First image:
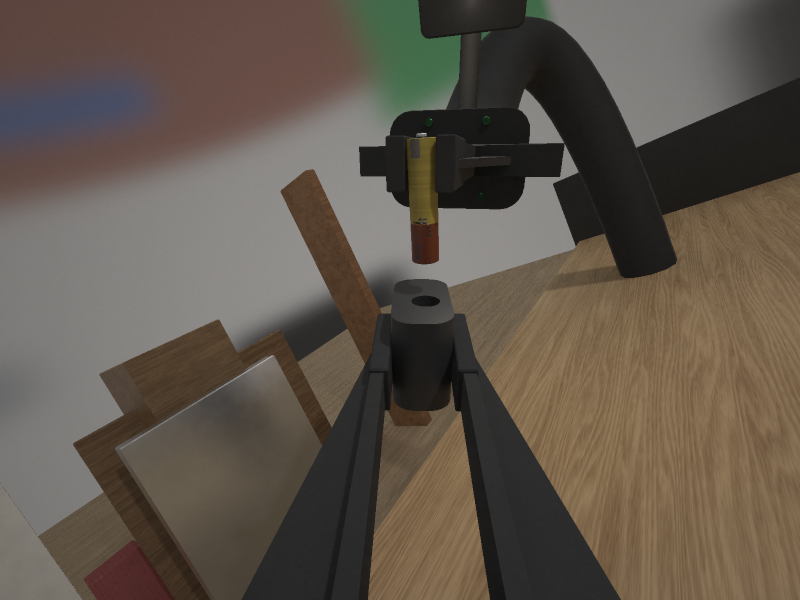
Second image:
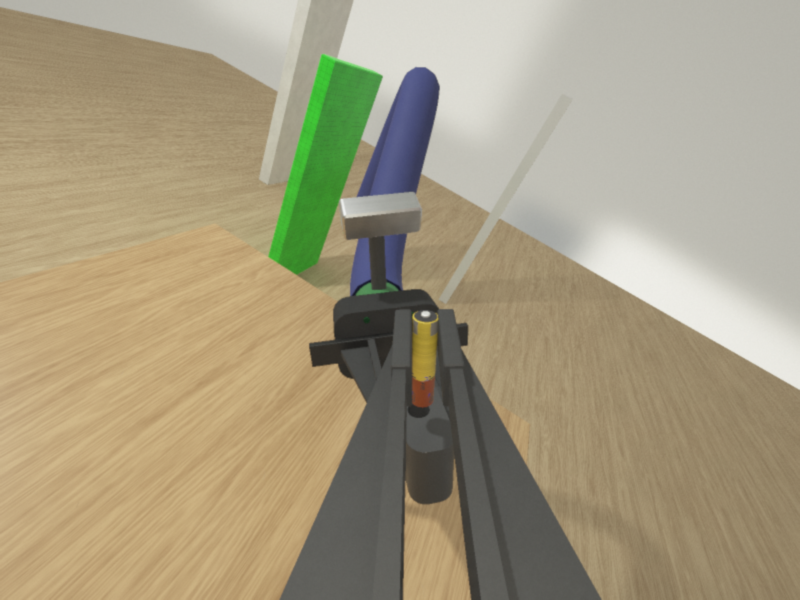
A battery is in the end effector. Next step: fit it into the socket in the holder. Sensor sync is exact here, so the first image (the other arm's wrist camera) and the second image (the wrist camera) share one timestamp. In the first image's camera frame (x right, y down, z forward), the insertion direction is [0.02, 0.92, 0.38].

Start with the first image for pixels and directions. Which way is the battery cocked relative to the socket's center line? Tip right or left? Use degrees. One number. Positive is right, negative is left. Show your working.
Tip at [425, 260]
30 mm back along its center line: [422, 180]
If it were straight, that would be at [426, 180]
The difference has a component of 3.7 px left
At about 2.8 px/mm, that's 3.7 / 2.8 = 1.3 mm
Its tail end leans asin(1.3 / 30) = 2° that way, so its tip points right
=> 2
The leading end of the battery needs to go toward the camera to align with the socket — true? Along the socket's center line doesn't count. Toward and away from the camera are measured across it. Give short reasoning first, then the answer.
The first image: tip at [425, 260], socket at [425, 300]
The second image: tip at [421, 399], socket at [418, 409]
Let g be the gap along the axis, d the offset away from the first image's camera, and s the offset to the right in the first image
s ≈ -0.2 mm
In the first image it looks 15.6 mm out along the axis: 0.92 g + 0.38 d = 15.6
In the second image it looks 4.4 mm out along the axis: 0.72 g - 0.68 d - 0.12 s = 4.4
Solving: g = 13.6 mm, d = 8.0 mm
=> Yes
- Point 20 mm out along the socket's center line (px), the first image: [426, 250]
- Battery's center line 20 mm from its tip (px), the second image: [423, 364]
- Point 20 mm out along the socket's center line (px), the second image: [418, 377]
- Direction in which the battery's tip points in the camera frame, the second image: [-0.01, 0.89, 0.46]
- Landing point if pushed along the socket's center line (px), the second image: [422, 421]
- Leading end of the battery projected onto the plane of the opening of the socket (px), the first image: [425, 293]
